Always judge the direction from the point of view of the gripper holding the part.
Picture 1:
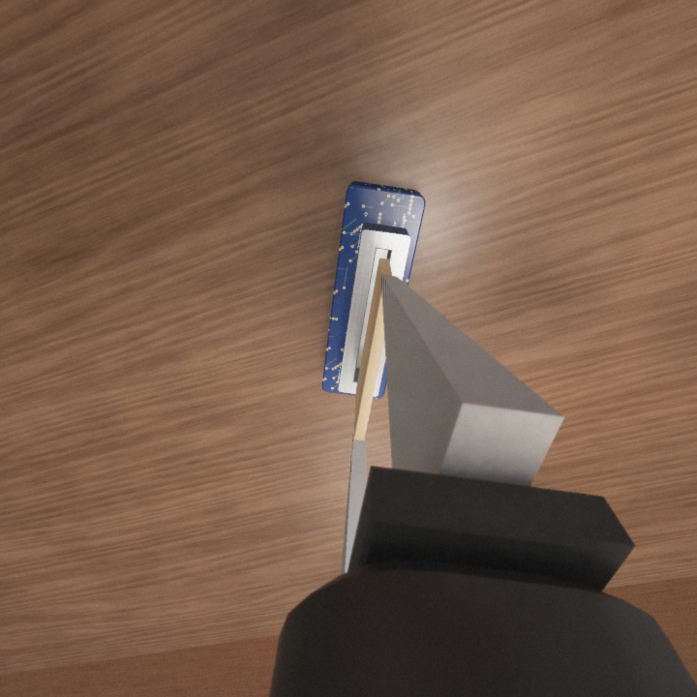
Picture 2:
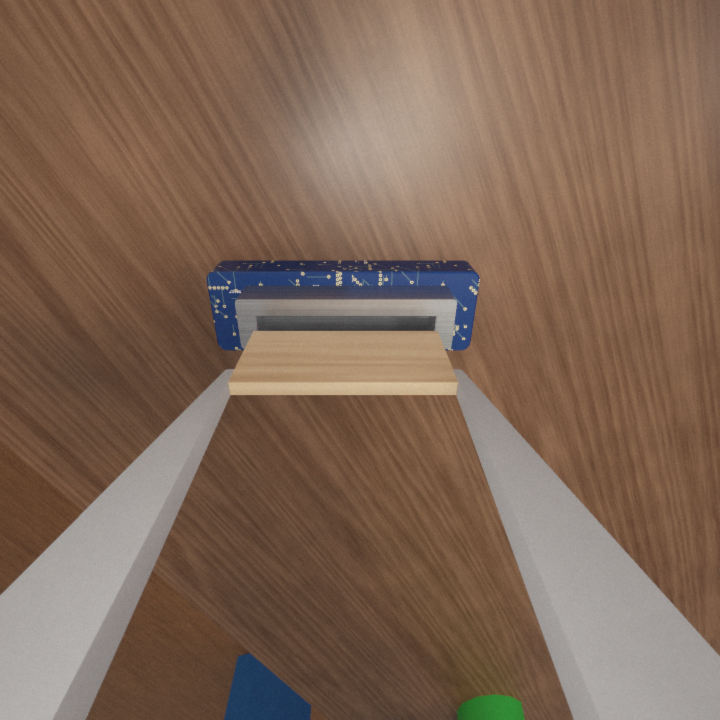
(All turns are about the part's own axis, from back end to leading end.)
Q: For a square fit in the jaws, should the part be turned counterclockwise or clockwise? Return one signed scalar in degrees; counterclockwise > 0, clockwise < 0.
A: 0
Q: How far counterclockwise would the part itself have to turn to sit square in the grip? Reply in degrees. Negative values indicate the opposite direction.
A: 0
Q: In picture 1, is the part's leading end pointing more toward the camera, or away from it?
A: Away
